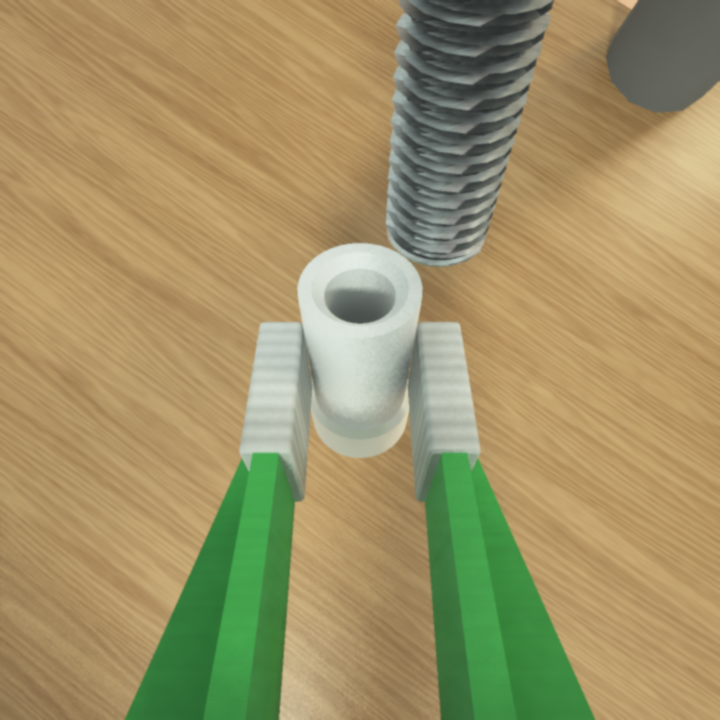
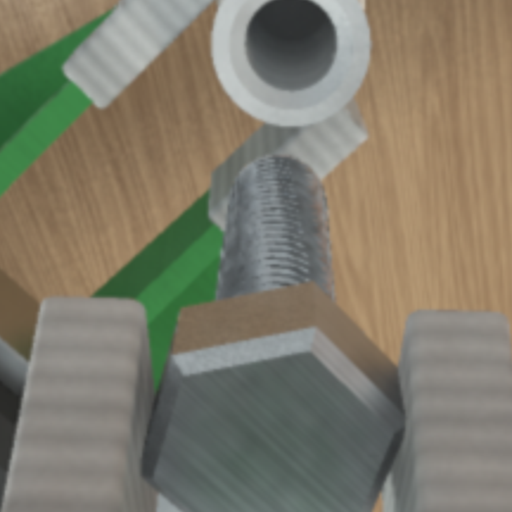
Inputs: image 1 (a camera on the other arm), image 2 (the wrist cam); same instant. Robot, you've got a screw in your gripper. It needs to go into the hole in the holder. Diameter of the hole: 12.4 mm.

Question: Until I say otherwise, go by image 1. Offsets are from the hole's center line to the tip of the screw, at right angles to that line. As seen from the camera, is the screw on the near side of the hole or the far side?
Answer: near
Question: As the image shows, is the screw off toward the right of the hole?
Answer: Yes
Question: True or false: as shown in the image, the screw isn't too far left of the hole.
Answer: True
